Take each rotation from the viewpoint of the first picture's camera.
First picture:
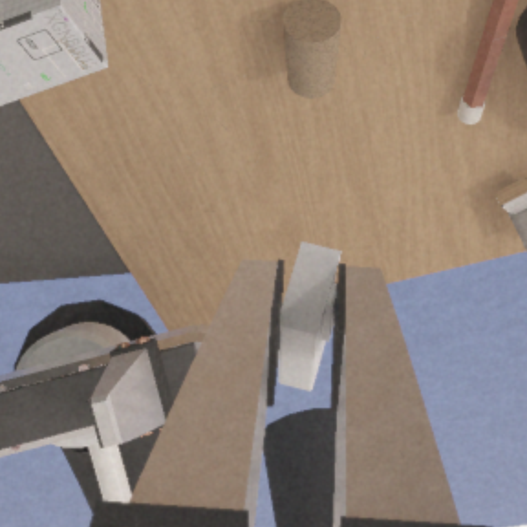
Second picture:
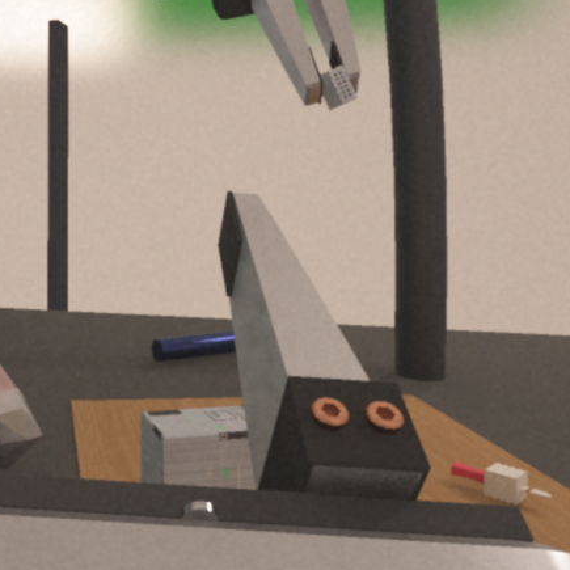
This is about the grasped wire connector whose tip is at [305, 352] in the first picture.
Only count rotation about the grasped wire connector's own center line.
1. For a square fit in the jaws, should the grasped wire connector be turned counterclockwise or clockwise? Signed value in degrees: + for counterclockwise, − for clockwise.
11
